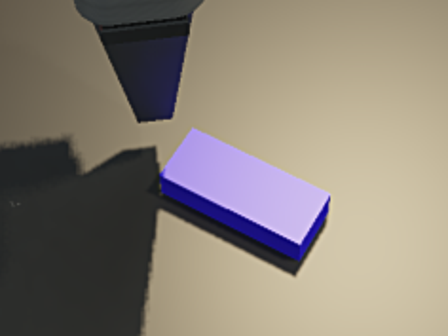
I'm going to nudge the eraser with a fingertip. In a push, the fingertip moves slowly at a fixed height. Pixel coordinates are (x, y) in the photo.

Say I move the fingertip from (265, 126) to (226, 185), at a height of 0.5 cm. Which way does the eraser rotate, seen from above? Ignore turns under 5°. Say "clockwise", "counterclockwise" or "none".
counterclockwise

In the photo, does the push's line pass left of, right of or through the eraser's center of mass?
Left of it
